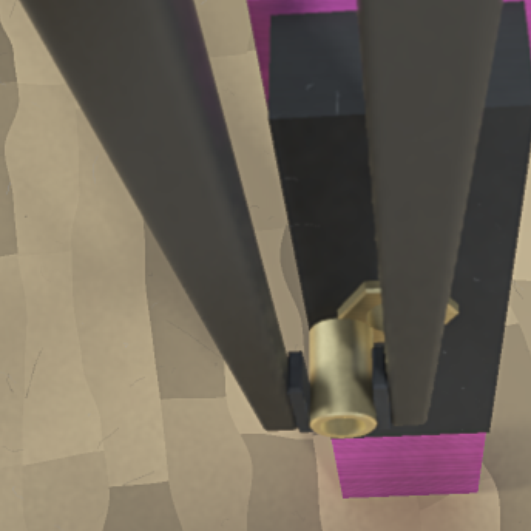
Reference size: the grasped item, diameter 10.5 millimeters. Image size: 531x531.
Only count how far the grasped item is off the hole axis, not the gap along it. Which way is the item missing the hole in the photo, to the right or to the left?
It's missing it to the left.
